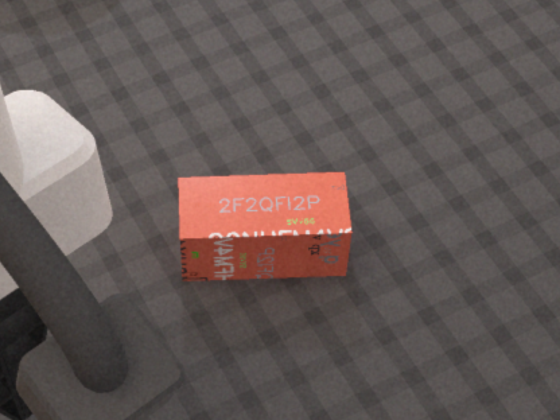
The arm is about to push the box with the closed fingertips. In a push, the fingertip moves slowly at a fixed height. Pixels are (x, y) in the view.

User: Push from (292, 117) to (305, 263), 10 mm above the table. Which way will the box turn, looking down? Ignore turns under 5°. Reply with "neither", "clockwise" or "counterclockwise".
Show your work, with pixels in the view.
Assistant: In the view, it goes mostly down.
The center of mass is at (262, 227). Projected to the push's height, it's at (262, 234).
The push's line passes right of the center of mass.
Pushing down, right of the center of mass, turns it clockwise.
Answer: clockwise
